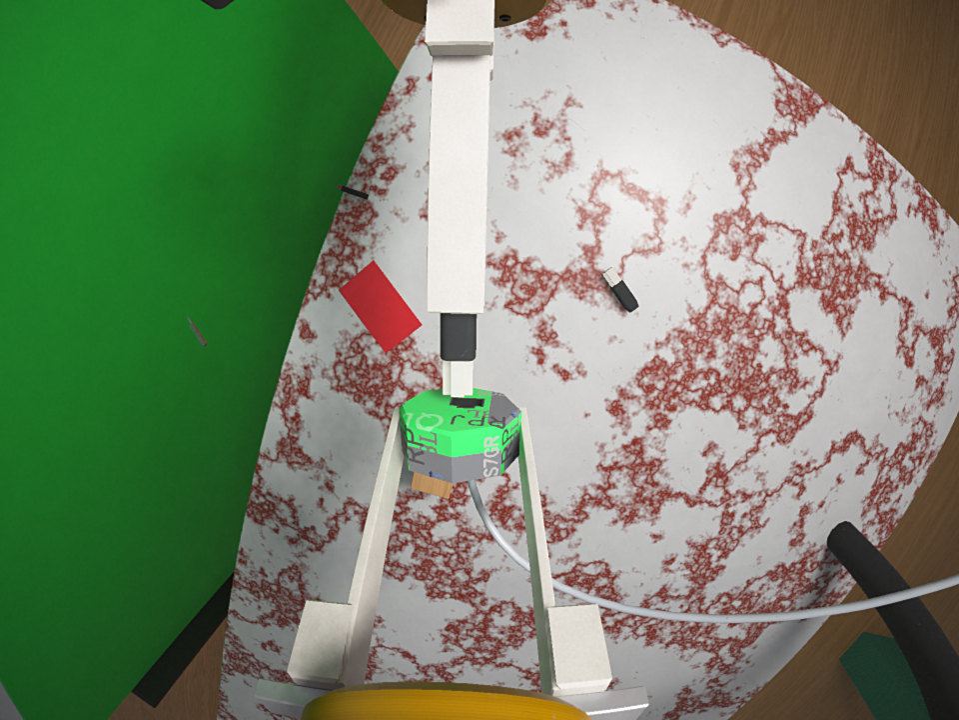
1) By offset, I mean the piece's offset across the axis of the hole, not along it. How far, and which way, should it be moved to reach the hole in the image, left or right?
3.6 mm right

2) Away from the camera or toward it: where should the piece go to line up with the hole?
Away from it

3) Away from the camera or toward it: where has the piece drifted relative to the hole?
Toward it

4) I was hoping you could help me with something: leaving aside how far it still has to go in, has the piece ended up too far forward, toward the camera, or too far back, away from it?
forward
